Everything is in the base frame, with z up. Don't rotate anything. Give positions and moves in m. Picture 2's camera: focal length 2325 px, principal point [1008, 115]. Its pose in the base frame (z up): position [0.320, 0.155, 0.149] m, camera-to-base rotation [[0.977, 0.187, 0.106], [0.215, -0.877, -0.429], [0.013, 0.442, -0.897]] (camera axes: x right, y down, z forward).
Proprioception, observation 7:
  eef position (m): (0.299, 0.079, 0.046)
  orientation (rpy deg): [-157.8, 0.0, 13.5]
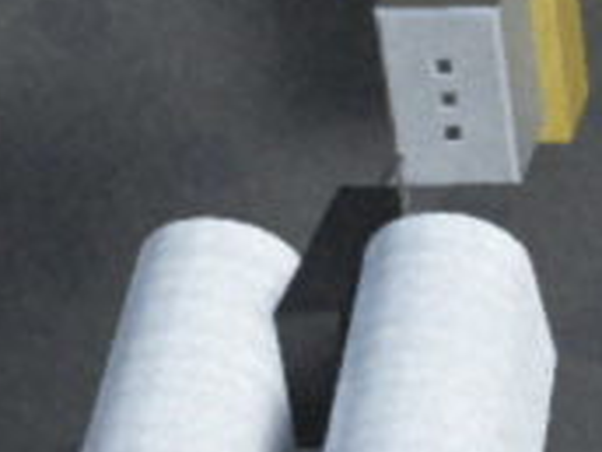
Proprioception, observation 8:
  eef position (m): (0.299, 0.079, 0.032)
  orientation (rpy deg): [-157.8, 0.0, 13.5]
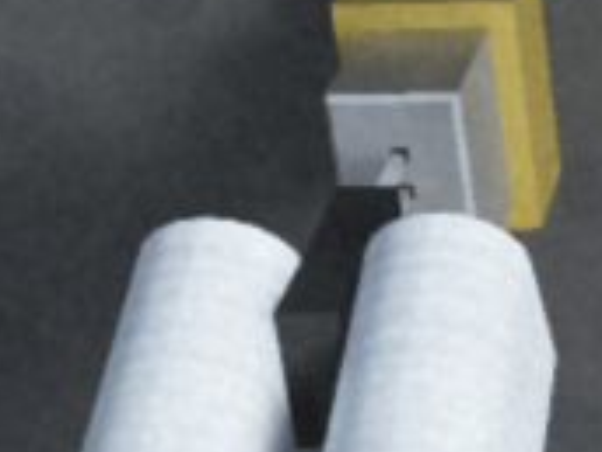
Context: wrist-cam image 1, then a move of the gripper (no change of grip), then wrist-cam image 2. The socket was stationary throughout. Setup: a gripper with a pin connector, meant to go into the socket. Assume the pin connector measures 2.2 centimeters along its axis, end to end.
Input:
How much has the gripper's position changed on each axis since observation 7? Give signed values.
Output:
(0.000, 0.000, -0.014)

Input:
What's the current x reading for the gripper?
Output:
0.299
